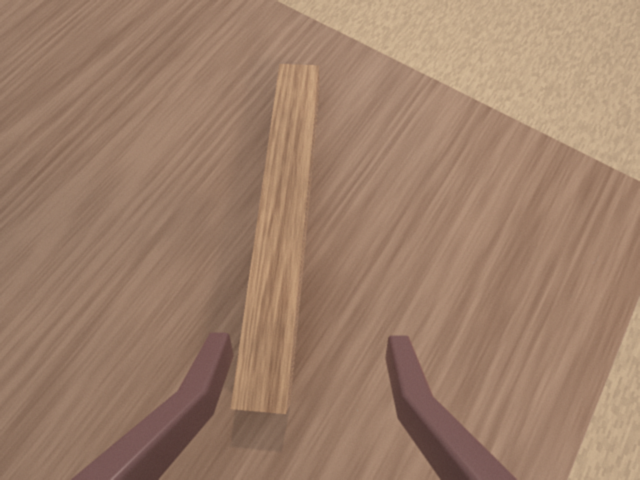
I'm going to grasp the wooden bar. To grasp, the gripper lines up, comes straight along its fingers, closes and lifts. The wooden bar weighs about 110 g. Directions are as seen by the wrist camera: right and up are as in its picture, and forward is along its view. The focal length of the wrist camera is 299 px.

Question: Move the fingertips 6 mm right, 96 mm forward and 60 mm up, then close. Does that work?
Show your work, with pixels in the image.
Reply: Open fingertips: (279, 213) and (364, 213)
Their height above the table: 12 mm
Way in: a finger hits the wooden bar at (265, 236).
Answer: No.

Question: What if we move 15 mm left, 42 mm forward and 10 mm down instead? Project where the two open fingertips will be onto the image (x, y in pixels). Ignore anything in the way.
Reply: (226, 336) and (339, 338)

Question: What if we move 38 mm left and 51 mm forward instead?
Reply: (190, 313) and (297, 314)

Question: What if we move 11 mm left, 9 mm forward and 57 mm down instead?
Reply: (211, 473) and (354, 477)

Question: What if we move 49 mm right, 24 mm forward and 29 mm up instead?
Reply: (351, 264) and (480, 266)

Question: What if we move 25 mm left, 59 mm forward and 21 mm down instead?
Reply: (219, 345) and (321, 347)

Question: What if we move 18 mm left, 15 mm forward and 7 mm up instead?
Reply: (201, 316) and (338, 318)

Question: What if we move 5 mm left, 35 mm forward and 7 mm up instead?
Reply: (241, 306) and (360, 308)

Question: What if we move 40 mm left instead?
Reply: (129, 345) and (283, 348)
